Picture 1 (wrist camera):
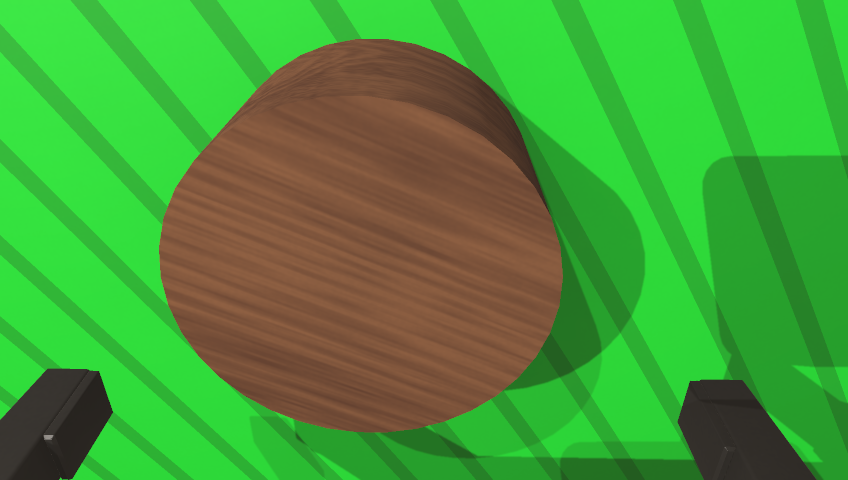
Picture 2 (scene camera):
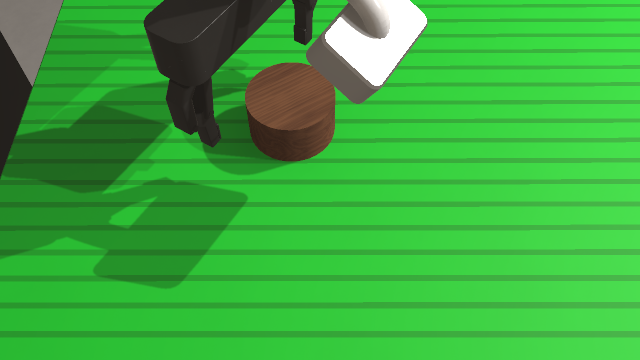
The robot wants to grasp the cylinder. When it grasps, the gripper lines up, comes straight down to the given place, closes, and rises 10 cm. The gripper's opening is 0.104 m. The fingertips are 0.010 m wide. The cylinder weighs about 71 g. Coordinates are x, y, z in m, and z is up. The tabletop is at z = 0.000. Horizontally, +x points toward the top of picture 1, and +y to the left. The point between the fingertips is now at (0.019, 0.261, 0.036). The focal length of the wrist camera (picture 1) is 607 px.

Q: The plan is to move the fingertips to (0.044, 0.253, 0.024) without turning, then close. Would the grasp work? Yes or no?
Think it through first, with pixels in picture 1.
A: Open fingertips: (148, 240) and (735, 249)
Their height above the table: 0.024 m
Way in: clear.
The fingers overlap it by 0.012 m from their tips.
Width at the pads: 0.063 m
Once gripped, the pads press on it head-on.
Weight: about 71 g
Center of mass: (371, 236), 0.002 m horizontally from the middle of where it's gripped
The pads can hold that.
Answer: Yes

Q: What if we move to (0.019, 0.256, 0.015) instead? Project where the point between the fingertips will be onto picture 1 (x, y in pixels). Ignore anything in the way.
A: (424, 323)

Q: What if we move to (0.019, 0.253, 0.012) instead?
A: (437, 313)

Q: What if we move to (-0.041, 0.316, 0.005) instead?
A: (206, 473)
